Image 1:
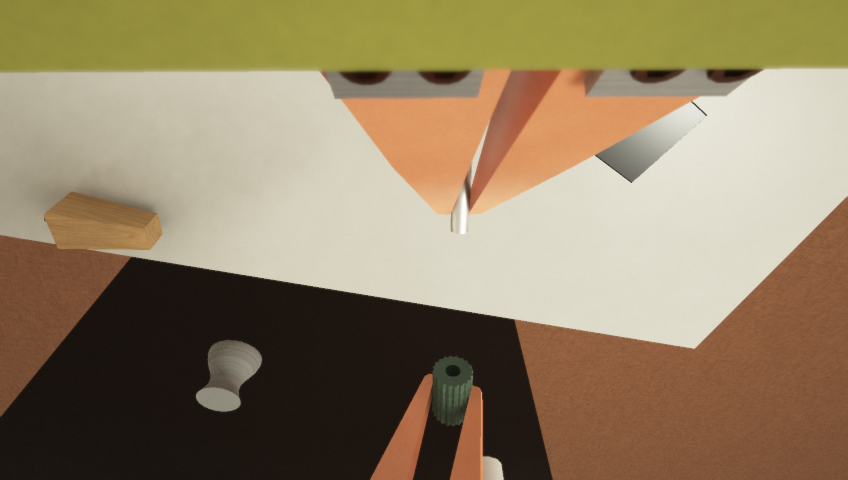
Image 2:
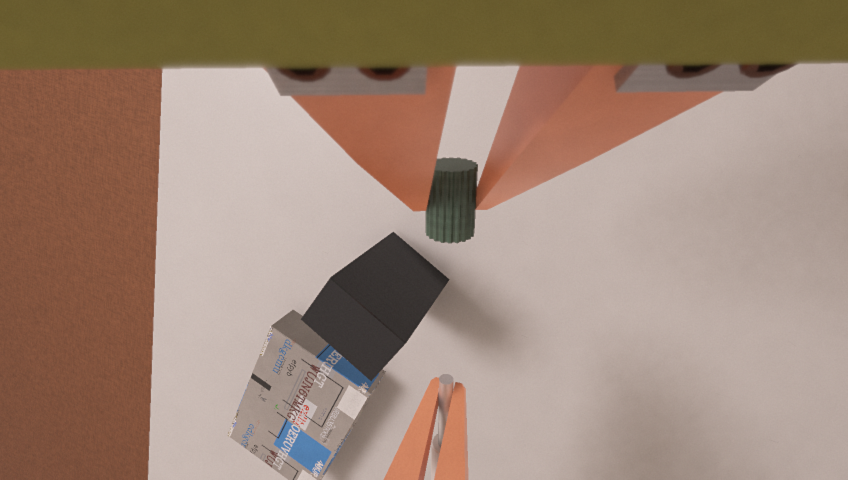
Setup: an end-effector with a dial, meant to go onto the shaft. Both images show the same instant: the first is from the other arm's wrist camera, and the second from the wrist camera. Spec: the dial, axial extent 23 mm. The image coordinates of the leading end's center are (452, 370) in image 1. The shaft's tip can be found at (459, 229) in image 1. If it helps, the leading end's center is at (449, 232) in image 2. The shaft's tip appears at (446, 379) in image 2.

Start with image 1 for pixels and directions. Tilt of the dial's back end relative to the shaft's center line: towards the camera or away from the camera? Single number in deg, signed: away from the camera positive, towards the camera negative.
0
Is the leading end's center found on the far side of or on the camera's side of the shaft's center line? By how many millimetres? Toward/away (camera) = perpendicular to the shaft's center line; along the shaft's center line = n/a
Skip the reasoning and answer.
0.0 mm
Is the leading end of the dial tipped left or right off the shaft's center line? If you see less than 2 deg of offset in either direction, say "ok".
ok
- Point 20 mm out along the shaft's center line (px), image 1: (457, 280)
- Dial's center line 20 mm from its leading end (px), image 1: (451, 404)
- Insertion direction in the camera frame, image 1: [0.00, -0.87, -0.50]
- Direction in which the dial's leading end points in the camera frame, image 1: [0.00, -0.87, -0.50]
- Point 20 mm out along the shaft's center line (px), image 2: (447, 339)
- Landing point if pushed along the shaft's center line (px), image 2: (446, 379)
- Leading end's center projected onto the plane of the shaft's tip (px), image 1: (459, 229)
